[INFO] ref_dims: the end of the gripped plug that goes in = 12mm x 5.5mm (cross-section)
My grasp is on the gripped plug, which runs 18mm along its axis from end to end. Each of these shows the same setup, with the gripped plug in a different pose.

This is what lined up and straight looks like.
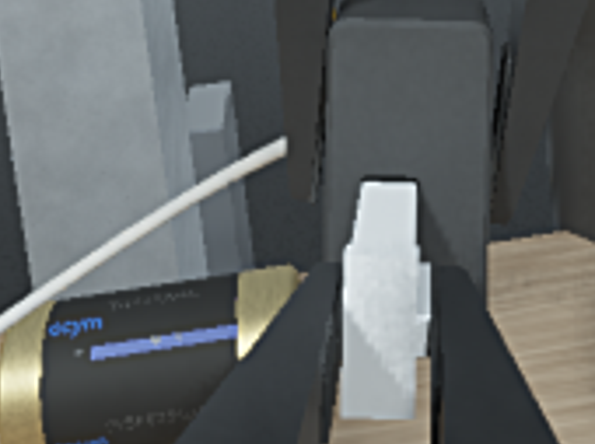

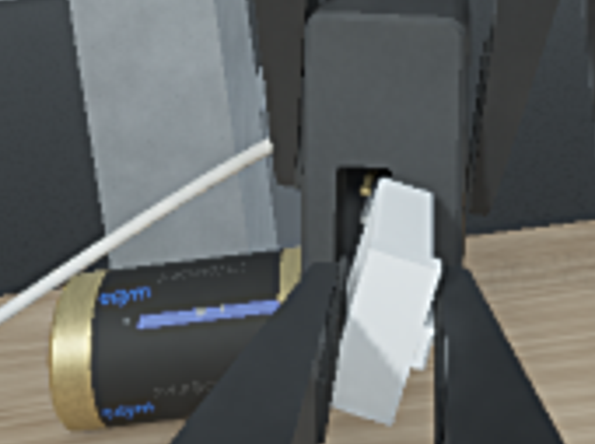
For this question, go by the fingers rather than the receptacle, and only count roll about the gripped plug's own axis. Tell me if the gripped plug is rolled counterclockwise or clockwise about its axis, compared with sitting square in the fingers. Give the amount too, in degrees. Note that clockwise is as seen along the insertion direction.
clockwise, 16°
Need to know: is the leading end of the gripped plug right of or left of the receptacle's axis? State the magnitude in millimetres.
right, 3.0 mm
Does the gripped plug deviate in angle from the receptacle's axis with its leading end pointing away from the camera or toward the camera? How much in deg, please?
away, 2°
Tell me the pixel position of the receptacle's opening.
(363, 226)
